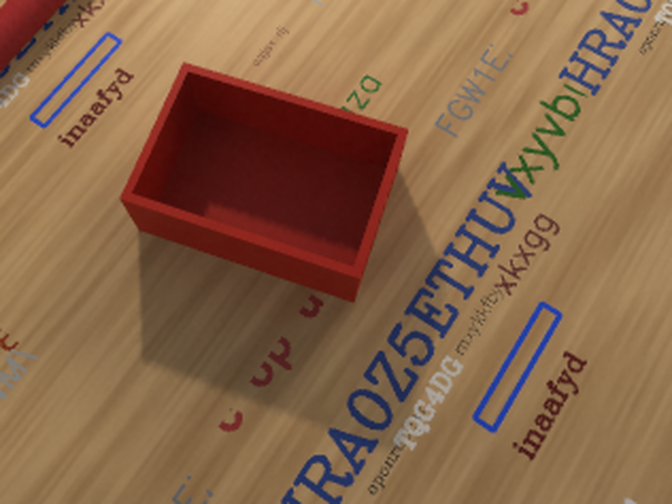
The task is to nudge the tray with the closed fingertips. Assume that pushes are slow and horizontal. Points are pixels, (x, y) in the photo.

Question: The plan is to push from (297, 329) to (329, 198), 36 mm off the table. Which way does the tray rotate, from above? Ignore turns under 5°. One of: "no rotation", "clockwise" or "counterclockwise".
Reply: counterclockwise

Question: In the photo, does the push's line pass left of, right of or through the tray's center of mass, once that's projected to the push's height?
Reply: Right of it

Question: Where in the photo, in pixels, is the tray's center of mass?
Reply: (268, 185)
